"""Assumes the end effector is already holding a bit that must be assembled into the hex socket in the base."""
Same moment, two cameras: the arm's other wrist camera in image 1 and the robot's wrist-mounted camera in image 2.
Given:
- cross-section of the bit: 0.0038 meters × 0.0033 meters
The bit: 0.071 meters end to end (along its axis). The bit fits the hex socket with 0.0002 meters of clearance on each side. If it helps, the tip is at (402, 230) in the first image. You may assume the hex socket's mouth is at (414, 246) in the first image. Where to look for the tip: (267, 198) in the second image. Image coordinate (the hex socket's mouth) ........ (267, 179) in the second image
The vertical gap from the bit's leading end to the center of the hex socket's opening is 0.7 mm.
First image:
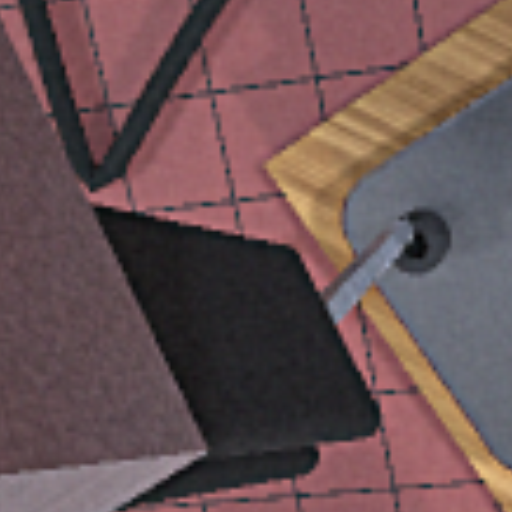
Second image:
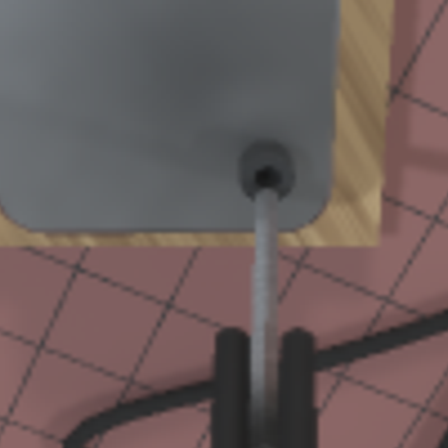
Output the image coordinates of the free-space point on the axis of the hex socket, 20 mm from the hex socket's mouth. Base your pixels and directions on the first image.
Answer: (379, 283)
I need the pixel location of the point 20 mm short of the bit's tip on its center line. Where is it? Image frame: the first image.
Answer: (371, 263)
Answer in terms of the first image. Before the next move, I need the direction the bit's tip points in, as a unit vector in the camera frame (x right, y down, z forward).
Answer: [0.09, -0.27, 0.96]
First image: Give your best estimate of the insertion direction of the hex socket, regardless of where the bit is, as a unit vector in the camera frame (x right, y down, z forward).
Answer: [0.13, -0.28, 0.95]
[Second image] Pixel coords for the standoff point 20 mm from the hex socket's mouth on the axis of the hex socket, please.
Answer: (272, 233)
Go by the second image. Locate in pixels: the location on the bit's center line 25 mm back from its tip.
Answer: (266, 269)
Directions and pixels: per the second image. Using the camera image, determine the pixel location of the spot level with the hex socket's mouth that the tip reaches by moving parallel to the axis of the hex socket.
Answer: (266, 196)
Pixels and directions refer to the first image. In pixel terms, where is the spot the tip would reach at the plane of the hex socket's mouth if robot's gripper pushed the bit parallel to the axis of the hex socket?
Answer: (403, 229)
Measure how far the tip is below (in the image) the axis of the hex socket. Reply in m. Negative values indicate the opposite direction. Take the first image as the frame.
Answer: -0.0024
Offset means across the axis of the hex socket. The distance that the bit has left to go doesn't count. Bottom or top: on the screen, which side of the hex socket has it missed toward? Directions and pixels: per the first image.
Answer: top
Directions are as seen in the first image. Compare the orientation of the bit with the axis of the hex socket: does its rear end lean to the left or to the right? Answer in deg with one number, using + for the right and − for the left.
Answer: 2
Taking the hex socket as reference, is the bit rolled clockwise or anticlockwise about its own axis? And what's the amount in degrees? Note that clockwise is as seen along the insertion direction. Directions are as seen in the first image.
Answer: Hard to tell from this view: somewhere between 36° clockwise and 7° anticlockwise. A closer look or another angle would help.
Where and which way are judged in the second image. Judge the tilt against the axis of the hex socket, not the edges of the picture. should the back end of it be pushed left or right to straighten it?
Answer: right
